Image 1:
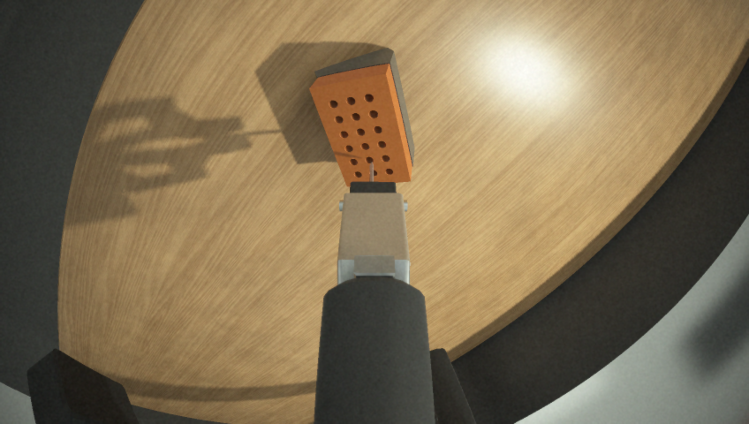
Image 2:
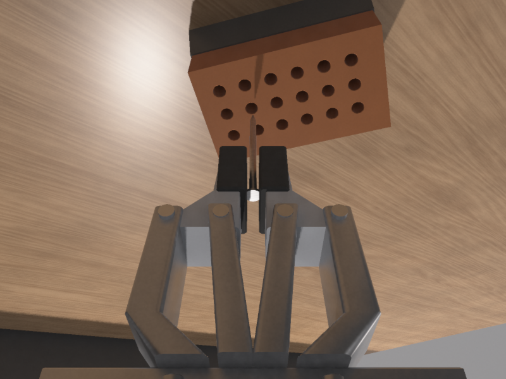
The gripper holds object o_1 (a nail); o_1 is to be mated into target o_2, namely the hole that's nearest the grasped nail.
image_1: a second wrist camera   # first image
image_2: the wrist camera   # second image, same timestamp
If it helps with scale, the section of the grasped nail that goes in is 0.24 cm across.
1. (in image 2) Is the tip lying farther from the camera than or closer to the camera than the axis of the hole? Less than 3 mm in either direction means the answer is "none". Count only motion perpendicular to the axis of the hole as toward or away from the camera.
none
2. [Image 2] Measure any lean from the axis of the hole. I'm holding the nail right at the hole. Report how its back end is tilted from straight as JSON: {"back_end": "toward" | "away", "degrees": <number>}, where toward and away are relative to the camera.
{"back_end": "away", "degrees": 9}
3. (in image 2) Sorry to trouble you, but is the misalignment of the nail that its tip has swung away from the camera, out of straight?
No
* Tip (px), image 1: (371, 162)
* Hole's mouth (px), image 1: (369, 160)
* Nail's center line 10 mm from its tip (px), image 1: (371, 173)
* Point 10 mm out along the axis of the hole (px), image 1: (366, 171)
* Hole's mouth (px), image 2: (251, 108)
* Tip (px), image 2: (252, 115)
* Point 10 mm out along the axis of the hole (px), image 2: (251, 121)
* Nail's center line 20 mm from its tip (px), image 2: (252, 150)
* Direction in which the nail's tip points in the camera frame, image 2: [0.00, -0.72, 0.69]
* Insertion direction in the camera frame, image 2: [0.00, -0.61, 0.79]
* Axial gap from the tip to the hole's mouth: 2.2 mm
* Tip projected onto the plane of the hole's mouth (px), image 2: (253, 112)
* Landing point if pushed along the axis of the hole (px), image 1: (372, 159)
